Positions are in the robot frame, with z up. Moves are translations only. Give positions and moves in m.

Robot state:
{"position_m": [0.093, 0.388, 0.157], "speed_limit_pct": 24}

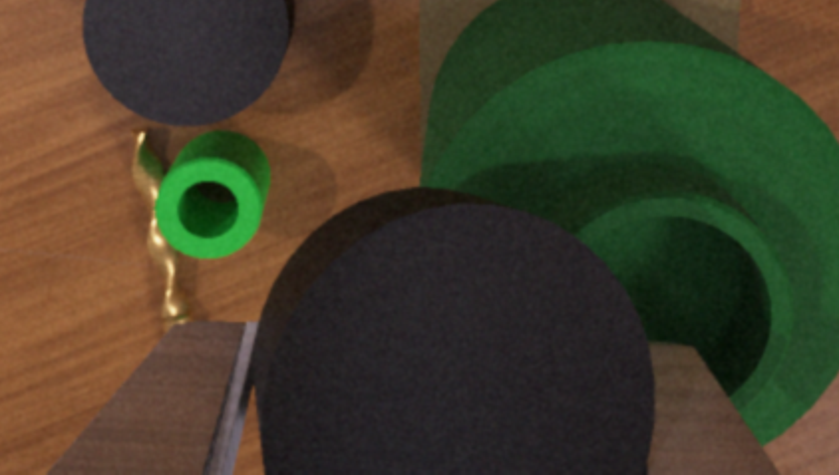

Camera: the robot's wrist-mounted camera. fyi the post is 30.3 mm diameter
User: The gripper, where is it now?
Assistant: [0.093, 0.388, 0.157]
